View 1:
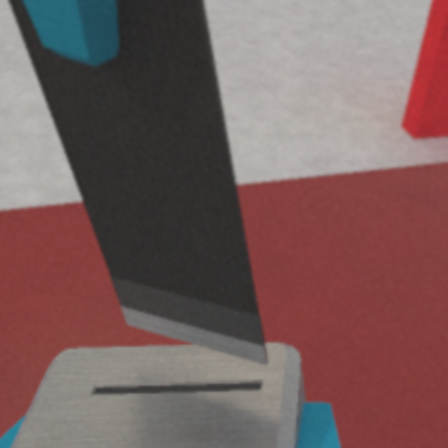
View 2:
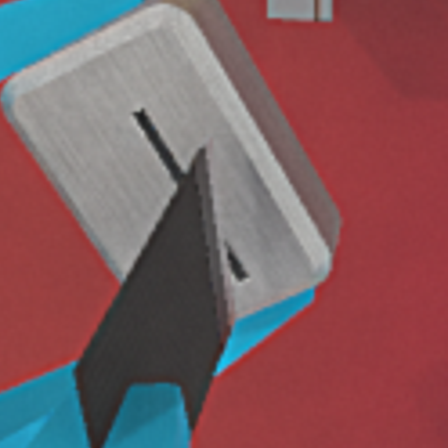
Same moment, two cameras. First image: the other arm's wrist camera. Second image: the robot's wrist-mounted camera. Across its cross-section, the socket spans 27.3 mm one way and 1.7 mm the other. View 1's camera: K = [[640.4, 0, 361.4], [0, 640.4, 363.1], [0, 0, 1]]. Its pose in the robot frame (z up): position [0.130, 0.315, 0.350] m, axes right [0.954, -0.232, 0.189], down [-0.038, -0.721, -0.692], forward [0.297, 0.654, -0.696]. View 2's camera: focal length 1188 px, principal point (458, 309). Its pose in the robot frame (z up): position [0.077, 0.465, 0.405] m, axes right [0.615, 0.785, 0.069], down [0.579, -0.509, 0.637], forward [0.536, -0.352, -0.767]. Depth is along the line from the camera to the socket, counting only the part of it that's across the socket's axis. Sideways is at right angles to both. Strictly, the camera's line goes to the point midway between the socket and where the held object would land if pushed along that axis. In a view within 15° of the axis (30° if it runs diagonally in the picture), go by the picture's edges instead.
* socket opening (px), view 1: (177, 387)
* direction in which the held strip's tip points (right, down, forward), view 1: [0.02, 0.71, 0.70]
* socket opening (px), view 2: (192, 200)
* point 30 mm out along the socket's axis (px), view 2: (137, 304)
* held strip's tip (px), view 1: (195, 343)
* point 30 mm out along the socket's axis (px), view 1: (125, 229)
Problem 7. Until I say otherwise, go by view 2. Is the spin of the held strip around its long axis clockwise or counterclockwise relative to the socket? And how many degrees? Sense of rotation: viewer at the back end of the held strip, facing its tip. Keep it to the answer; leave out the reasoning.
clockwise, 24 deg
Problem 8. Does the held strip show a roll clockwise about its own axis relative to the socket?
yes
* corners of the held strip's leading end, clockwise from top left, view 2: (205, 139), (211, 138), (236, 315), (230, 315)
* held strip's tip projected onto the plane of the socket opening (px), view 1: (203, 370)
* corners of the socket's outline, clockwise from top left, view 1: (95, 386), (261, 381), (260, 388), (92, 393)
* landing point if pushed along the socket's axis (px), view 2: (230, 211)
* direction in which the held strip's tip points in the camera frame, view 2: [0.01, -0.47, 0.88]
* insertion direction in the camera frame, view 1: [0.02, 0.71, 0.70]
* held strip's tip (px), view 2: (221, 230)
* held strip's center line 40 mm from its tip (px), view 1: (125, 91)
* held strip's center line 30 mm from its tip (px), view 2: (170, 344)
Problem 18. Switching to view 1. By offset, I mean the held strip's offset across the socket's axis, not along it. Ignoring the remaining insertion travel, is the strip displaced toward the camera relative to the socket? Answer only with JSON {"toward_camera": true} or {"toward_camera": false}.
{"toward_camera": false}
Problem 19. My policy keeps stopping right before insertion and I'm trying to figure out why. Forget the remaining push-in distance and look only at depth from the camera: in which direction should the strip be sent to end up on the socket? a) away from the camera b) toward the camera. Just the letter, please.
b
